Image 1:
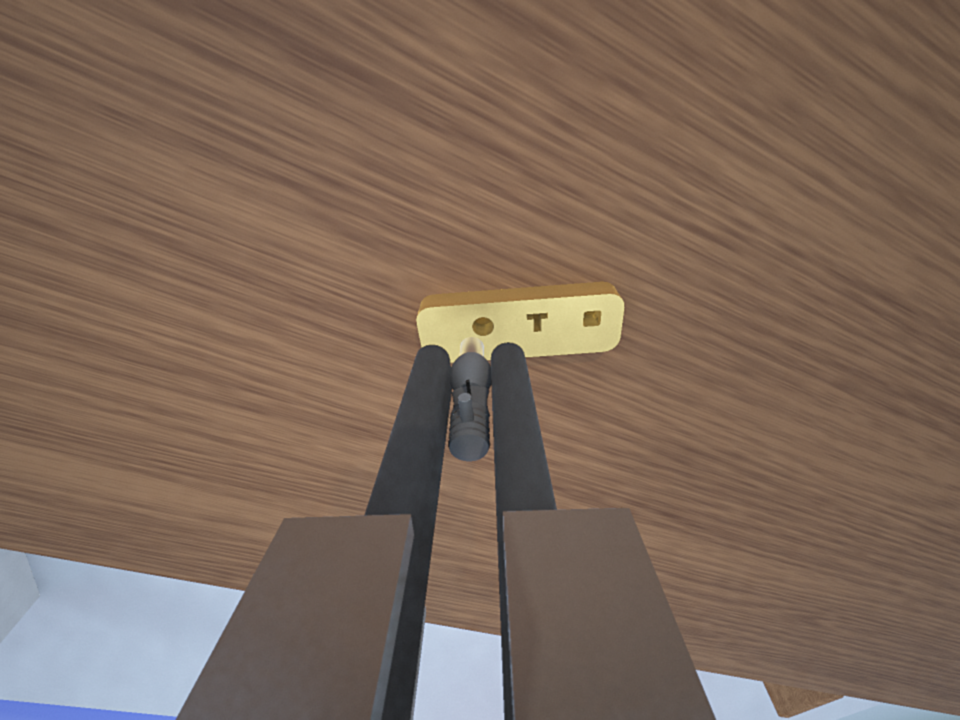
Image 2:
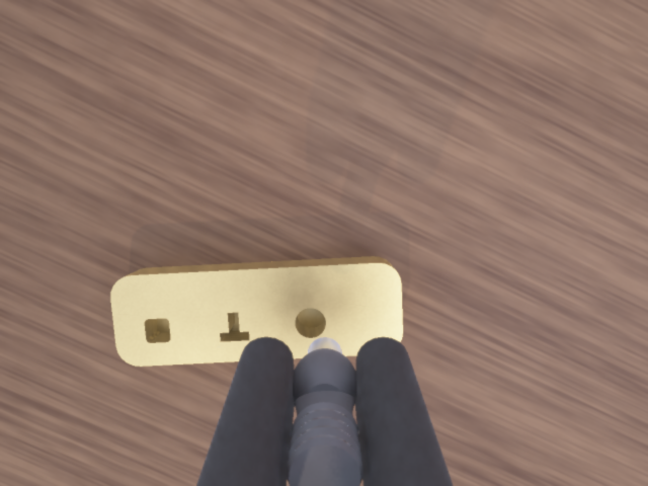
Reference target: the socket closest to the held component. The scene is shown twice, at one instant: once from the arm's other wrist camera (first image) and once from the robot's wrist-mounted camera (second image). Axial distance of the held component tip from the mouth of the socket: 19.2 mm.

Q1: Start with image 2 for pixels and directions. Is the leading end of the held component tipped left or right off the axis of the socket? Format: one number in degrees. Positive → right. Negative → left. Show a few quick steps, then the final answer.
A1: Leading end at [324, 353]
50 mm back along its center line: [324, 464]
If it were straight, that would be at [324, 464]
The difference has a component of 0.0 px right
At about 6.11 px/mm, that's 0.0 / 6.11 = 0.0 mm
Its tail end leans asin(0.0 / 50) = 0° that way
Final answer: 0
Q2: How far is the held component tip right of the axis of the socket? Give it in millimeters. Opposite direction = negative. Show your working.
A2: Leading end at [324, 353], socket at [310, 323]
Gap along the axis ≈ 19.2 mm
Pushed straight in, it lands at [324, 330]
Its miss has a component of 14.6 px right
Scale that way ≈ 3.26 px/mm
Offset = 14.6 / 3.26 = 4.5 mm
Final answer: +4.5
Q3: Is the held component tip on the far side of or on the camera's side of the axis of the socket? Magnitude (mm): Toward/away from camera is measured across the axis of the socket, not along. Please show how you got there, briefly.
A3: Image 2: leading end at [324, 353], socket at [310, 323]
Image 1: leading end at [472, 346], socket at [483, 326]
Let g be the gap along the axis, d the offset away from image 2's camera, and s the offset to the right in image 2
s ≈ 4.5 mm
In image 2 it looks 7.6 mm out along the axis: 0.3 g + 0.95 d - 0.05 s = 7.6
In image 1 it looks 7.6 mm out along the axis: 0.5 g - 0.86 d - 0.02 s = 7.6
Solving: g = 19.1 mm, d = 2.2 mm
Final answer: 2.2 mm to the far side
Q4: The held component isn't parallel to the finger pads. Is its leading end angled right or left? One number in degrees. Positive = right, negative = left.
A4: 0
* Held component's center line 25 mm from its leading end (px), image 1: [470, 386]
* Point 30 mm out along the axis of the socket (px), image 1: [483, 367]
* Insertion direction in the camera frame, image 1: [-0.02, -0.58, 0.81]
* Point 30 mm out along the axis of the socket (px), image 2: [306, 360]
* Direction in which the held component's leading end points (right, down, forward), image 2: [0.00, -0.13, 0.99]
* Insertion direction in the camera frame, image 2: [0.00, -0.13, 0.99]
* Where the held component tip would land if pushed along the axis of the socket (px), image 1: [472, 322]
